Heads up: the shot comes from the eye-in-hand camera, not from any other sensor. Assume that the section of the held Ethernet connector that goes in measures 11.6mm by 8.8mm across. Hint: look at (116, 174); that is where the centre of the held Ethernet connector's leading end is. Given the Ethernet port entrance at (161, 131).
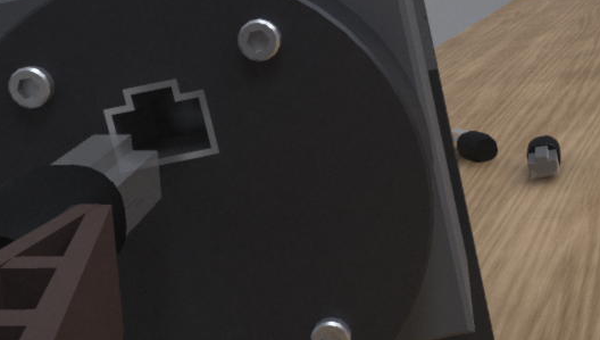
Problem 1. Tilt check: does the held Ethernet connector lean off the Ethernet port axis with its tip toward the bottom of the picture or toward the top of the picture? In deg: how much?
up, 3.1°
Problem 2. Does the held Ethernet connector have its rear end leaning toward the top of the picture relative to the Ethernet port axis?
no
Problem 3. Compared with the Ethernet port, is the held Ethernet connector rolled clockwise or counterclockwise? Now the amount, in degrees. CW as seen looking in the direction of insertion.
clockwise, 10.9°
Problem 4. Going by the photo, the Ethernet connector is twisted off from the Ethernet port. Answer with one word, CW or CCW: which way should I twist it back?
CCW
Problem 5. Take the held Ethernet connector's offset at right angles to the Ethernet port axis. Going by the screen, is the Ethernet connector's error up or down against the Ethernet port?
The error is down on the screen.
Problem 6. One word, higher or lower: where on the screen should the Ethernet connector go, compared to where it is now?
higher
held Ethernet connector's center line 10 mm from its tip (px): (85, 200)
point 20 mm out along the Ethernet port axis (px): (106, 171)
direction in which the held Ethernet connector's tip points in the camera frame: [0.01, -0.20, 0.98]
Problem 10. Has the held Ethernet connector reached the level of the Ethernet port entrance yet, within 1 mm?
no
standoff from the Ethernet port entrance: 5.0 mm
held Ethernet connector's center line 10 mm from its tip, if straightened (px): (86, 196)
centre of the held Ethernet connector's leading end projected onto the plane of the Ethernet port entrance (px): (129, 164)
